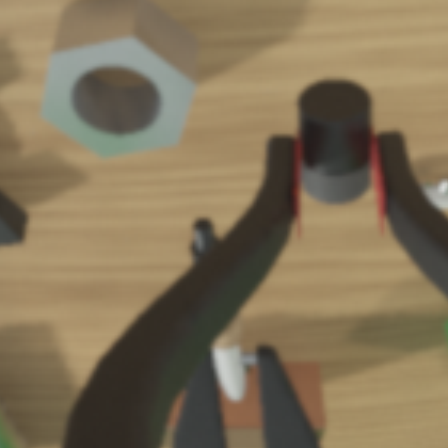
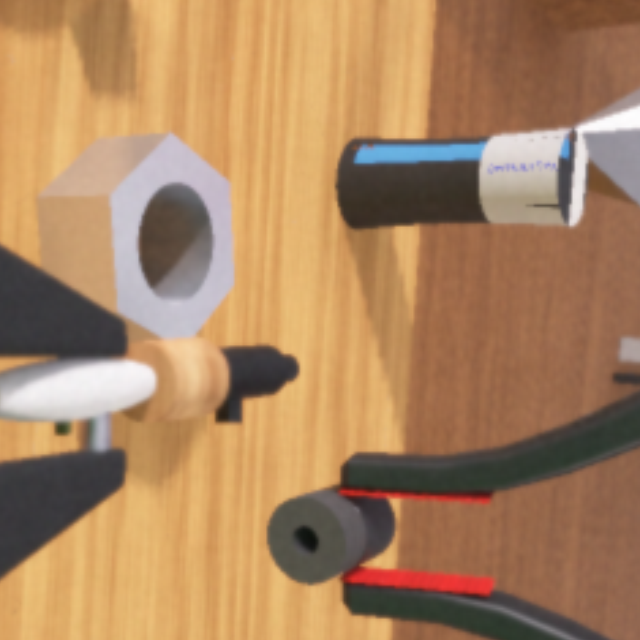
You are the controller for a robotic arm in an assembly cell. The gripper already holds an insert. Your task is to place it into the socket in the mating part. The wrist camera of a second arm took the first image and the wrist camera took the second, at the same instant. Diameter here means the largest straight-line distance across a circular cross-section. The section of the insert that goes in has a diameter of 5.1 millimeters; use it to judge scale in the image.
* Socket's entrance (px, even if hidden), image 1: (336,180)
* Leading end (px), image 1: (202,223)
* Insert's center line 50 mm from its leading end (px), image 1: (226,347)
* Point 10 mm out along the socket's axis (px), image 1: (337,210)
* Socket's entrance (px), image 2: (305,540)
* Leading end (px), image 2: (287,368)
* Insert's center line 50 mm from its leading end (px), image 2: (114,384)
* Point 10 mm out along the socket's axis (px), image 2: (279,550)
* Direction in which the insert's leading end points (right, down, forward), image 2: [0.57, -0.01, 0.82]
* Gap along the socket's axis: 11.0 mm
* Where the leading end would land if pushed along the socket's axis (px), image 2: (315,366)
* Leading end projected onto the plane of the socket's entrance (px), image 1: (196,191)
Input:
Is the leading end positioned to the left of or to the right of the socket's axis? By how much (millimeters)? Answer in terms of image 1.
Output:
Left, 32.4 mm
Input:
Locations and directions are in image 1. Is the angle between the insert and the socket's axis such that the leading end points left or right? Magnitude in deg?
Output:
0°
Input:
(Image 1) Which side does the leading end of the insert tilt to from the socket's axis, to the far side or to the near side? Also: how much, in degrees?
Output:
Far side, 1°
